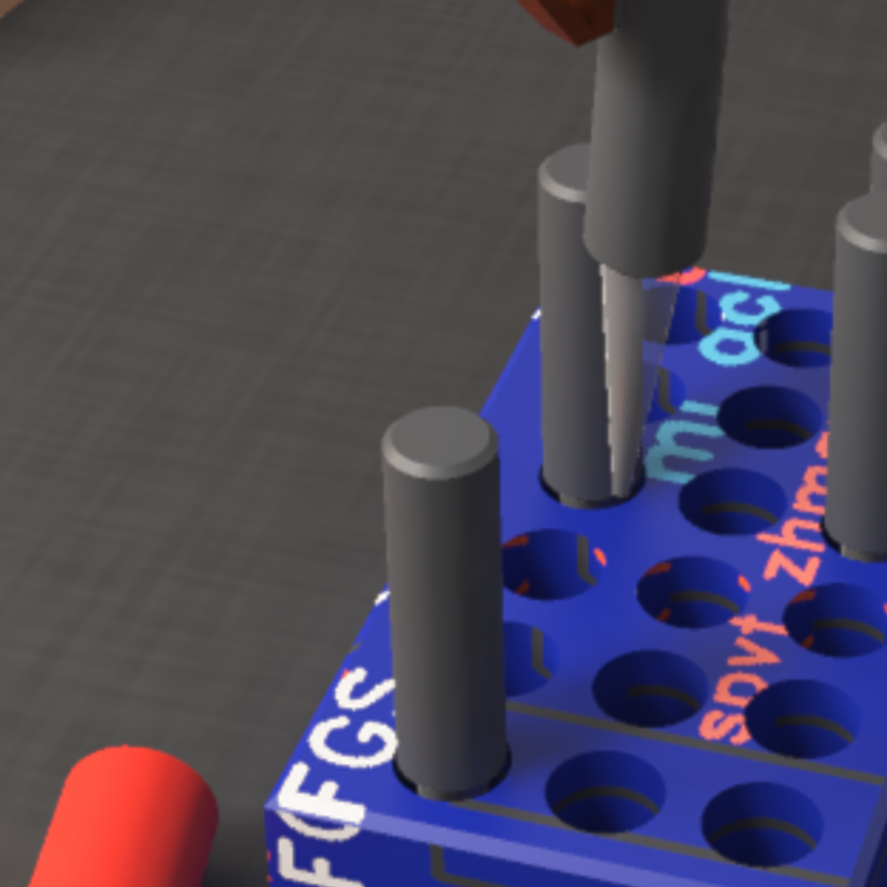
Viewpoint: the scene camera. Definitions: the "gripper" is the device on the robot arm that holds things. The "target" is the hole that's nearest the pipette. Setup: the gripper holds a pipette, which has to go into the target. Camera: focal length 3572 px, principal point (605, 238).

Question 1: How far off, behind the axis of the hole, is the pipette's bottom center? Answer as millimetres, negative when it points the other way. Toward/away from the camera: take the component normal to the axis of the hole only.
4.5
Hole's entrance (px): (605, 791)
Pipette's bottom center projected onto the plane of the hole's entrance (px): (621, 764)
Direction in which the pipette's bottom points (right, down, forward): [-0.07, 0.79, 0.60]

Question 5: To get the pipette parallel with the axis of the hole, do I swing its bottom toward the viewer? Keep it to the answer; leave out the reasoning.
Yes
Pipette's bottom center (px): (621, 491)
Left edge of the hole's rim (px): (544, 791)

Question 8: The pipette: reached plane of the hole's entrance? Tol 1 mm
No

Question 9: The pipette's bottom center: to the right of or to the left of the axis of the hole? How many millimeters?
Right, 1.8 mm

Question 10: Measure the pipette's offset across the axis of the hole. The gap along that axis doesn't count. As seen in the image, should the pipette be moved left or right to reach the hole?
Left
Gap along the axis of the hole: 40.0 mm

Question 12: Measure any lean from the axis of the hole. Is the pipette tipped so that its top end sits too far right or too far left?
right

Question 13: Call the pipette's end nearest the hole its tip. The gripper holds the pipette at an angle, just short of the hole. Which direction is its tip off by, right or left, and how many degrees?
Left, 4 degrees
